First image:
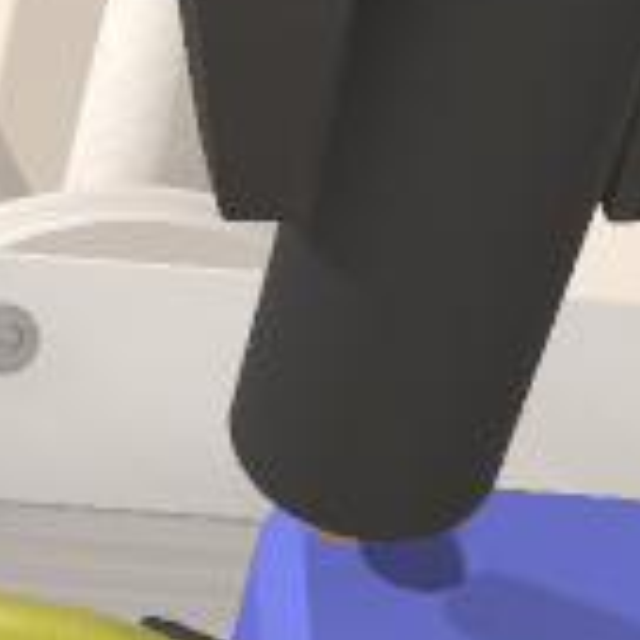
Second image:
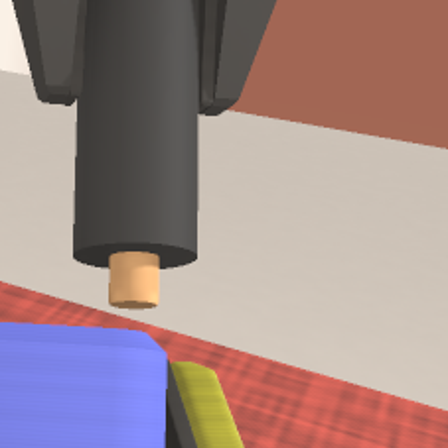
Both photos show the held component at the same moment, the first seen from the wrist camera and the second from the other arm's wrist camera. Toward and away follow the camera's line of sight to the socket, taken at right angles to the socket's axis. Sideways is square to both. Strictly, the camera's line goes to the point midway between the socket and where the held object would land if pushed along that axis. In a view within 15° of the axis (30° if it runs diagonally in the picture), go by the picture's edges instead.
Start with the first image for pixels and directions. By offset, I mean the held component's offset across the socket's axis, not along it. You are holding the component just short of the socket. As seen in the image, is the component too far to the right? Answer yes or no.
No

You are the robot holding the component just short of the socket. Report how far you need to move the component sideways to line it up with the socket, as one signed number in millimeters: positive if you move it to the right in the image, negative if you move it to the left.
+4.1 mm

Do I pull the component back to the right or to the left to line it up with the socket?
right

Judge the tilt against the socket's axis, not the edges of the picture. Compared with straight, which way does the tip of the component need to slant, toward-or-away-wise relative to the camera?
Toward the camera
